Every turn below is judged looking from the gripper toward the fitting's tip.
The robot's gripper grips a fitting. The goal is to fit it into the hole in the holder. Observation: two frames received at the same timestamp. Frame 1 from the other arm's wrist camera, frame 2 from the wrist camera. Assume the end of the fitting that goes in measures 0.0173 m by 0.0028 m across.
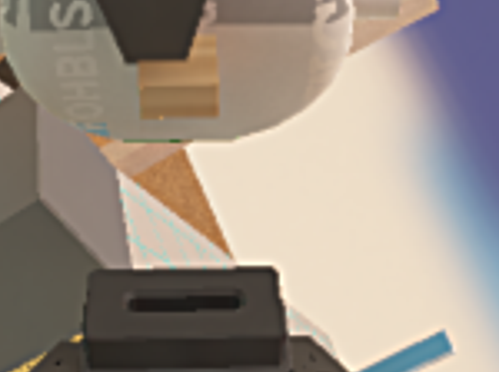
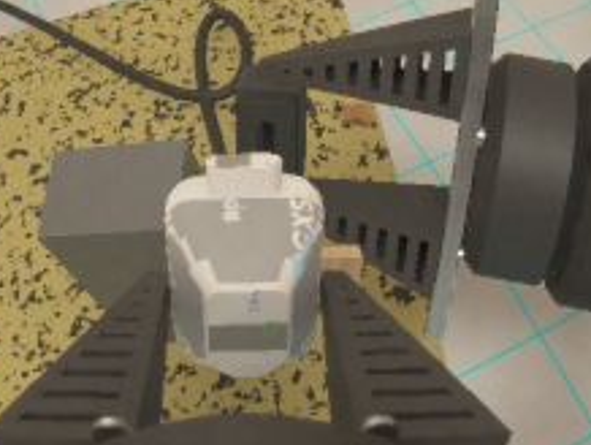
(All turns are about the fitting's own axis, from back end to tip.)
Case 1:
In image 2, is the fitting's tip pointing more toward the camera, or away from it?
away
